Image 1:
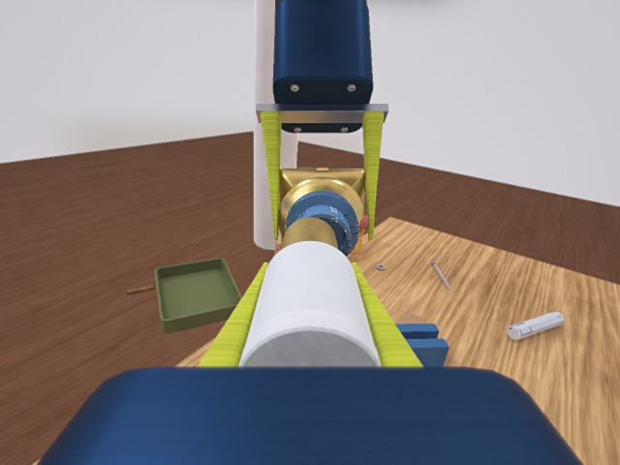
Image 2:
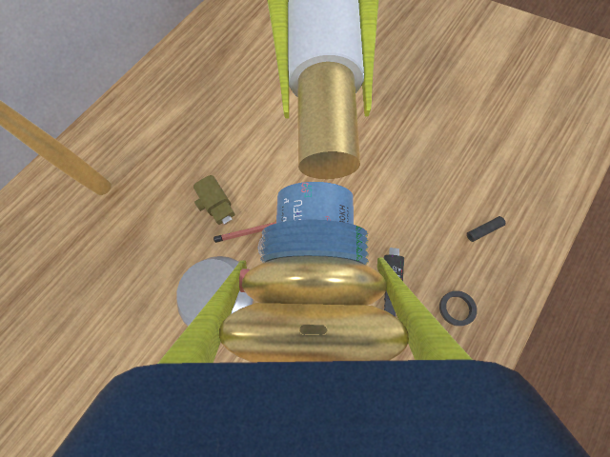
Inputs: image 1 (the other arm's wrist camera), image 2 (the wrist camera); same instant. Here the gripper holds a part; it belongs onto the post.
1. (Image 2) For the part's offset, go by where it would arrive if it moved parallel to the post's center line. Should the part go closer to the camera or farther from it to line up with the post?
Closer

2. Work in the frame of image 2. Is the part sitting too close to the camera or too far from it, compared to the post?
Too far

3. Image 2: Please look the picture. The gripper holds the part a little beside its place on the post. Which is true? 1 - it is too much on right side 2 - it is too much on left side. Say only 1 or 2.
2

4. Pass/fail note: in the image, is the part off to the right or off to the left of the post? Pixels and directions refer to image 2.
Off to the left

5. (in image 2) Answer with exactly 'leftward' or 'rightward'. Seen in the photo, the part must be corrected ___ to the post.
rightward

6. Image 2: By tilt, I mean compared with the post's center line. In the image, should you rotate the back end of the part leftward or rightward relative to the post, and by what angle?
Rightward, 2.1°

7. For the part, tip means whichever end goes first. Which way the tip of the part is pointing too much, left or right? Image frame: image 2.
It points too much to the right.

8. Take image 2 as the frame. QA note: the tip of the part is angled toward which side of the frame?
Right
